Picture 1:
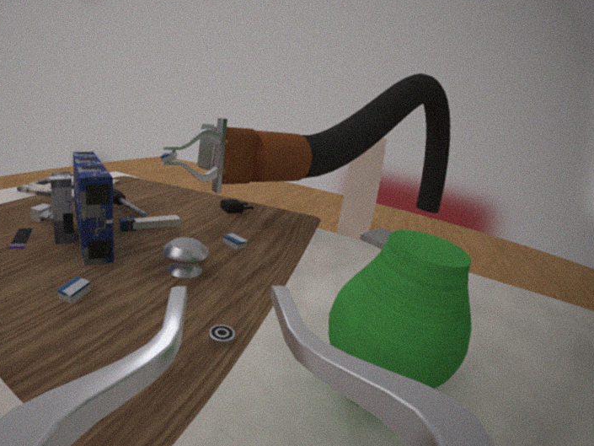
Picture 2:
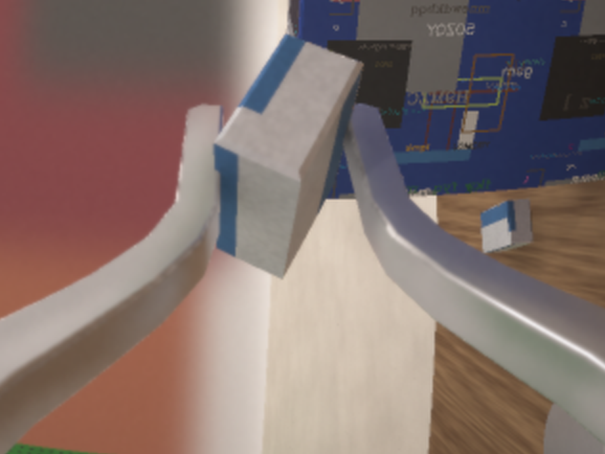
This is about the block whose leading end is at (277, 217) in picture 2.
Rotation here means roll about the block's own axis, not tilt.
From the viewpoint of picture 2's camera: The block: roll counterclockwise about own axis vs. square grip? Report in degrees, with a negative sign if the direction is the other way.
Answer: -28

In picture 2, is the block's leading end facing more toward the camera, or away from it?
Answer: away
